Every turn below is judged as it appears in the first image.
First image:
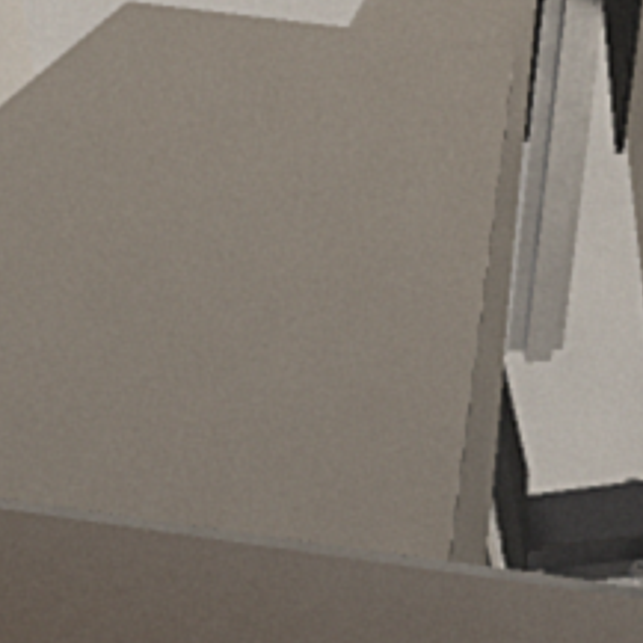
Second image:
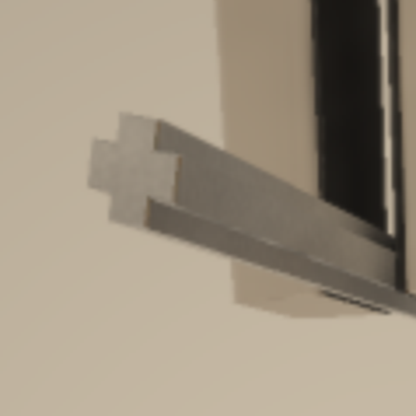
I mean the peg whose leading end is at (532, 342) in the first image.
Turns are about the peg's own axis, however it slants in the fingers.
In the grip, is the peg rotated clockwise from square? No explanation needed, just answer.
no
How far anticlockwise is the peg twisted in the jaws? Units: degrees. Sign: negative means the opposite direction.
14
